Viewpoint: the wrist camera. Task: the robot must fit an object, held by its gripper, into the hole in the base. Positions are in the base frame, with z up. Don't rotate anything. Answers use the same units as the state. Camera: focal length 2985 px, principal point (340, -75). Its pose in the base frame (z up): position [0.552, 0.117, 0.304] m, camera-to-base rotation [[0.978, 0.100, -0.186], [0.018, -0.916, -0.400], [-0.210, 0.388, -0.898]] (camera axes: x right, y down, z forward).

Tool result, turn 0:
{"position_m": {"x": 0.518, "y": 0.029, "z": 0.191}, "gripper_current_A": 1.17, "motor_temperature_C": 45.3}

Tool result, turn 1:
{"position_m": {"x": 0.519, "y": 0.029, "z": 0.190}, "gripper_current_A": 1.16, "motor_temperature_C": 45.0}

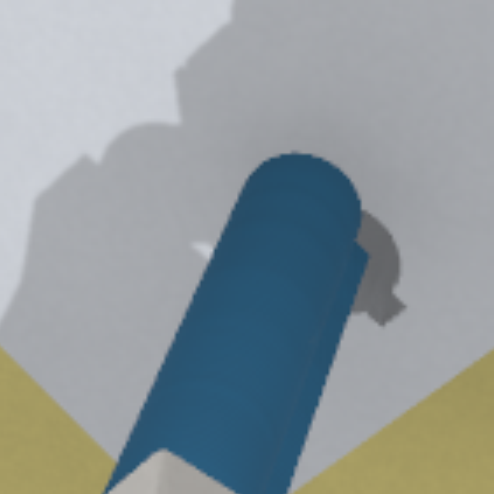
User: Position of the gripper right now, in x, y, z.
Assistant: {"x": 0.519, "y": 0.029, "z": 0.190}
